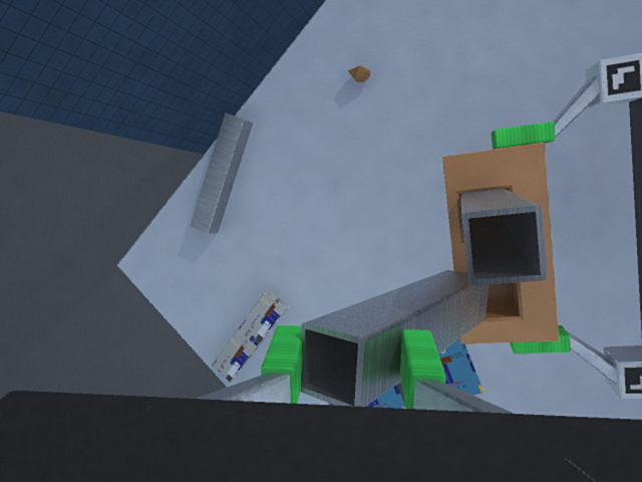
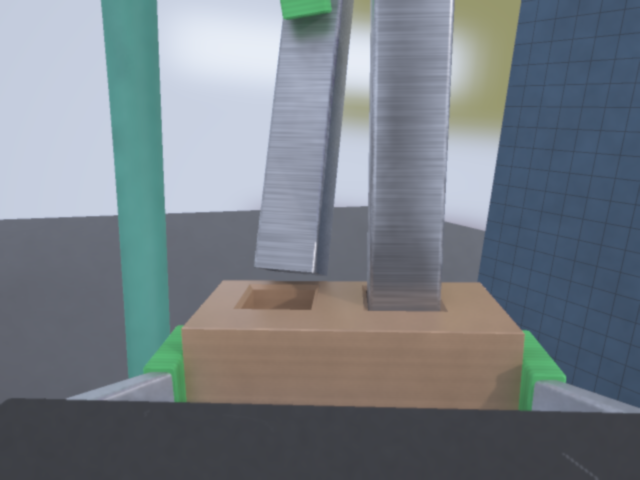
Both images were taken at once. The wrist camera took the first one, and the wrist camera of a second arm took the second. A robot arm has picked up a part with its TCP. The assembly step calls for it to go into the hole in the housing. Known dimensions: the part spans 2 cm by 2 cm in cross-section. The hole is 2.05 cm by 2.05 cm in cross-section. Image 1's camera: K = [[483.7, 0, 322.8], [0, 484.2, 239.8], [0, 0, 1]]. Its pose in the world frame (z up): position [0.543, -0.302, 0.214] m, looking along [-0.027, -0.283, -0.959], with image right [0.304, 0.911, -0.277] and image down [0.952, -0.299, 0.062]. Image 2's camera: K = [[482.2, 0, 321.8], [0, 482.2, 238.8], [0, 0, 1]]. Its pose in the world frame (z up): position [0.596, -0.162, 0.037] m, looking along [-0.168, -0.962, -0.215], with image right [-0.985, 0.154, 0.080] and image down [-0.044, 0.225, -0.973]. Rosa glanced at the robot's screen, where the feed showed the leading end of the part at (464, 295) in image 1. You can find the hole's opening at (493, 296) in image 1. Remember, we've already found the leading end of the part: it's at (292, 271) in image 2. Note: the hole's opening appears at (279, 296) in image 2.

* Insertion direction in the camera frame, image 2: [0.01, 0.98, 0.21]
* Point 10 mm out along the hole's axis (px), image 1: (495, 302)
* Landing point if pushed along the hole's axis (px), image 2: (292, 284)
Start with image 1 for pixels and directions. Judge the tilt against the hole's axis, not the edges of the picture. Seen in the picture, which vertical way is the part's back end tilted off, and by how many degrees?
Up, 2°
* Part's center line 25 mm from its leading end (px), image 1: (443, 306)
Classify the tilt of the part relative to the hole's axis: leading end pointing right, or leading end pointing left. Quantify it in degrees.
20° right
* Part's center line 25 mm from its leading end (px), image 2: (299, 197)
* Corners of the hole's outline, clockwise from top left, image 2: (252, 285), (315, 286), (310, 308), (238, 307)
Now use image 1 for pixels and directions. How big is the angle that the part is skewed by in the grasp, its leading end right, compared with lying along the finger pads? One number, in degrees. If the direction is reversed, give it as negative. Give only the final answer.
31
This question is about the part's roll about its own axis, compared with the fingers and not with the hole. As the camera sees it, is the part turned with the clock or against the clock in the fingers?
with
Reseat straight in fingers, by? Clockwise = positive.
-2°
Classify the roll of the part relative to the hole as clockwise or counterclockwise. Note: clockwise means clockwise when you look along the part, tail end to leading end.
Clockwise
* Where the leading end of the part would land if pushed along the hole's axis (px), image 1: (464, 292)
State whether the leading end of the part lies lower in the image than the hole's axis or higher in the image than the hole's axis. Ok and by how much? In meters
0.001 m higher
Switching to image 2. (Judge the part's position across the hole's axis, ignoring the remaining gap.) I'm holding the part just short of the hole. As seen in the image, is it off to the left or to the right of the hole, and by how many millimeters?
To the right, 4 mm
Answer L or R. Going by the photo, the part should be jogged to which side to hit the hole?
L
